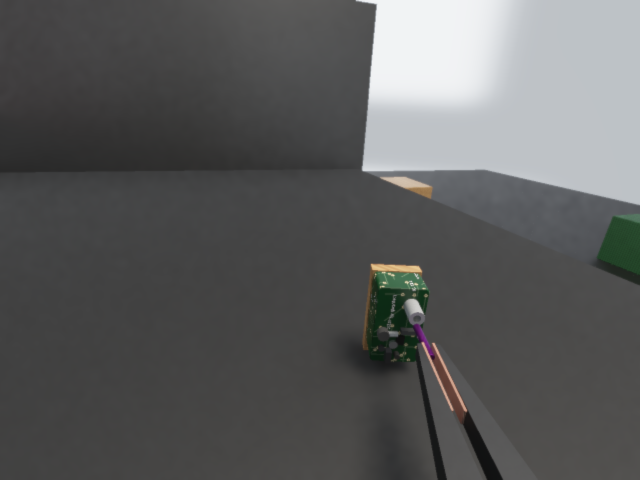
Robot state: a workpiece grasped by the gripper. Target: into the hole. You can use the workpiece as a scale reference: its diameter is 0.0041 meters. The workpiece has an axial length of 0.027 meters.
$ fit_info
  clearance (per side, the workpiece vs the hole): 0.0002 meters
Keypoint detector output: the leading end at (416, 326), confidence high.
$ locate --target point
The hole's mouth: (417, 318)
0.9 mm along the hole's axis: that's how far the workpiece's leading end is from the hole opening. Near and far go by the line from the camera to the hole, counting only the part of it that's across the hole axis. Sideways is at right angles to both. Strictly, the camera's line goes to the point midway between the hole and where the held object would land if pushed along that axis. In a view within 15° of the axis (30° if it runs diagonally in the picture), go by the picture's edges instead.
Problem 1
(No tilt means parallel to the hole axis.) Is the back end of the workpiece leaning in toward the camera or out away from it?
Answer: toward
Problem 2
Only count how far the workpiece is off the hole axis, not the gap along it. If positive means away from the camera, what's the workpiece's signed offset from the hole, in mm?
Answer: +3.9 mm
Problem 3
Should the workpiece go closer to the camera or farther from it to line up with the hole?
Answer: Closer
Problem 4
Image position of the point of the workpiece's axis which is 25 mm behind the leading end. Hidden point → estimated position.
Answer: (430, 355)
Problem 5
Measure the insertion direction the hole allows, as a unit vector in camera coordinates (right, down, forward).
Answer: [0.02, -0.37, 0.93]
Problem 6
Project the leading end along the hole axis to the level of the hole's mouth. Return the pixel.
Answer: (415, 325)
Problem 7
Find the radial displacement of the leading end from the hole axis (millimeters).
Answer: 4.4 mm
